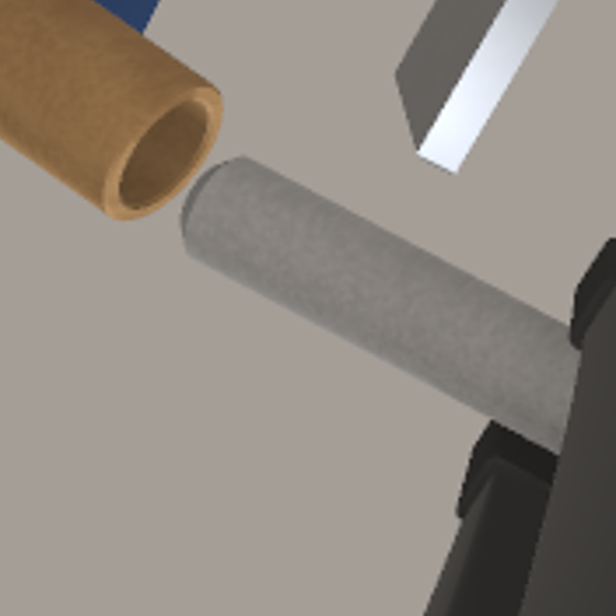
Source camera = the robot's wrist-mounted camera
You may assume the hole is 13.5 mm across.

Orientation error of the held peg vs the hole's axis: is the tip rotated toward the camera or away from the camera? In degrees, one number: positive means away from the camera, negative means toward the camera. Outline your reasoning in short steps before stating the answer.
If it were straight, the held peg would be seen about 68° from end-on
It's seen about 65° from end-on
Its rear end leans 68 - 65 = 3° toward the camera, so its tip points away from the camera
So: 3
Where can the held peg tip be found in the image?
(205, 200)
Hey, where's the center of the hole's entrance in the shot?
(168, 154)
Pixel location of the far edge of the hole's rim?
(189, 170)
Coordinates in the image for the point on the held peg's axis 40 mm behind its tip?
(526, 370)
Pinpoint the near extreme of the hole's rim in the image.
(144, 137)
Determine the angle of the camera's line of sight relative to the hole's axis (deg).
66 degrees
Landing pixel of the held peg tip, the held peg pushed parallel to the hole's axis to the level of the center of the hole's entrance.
(160, 167)
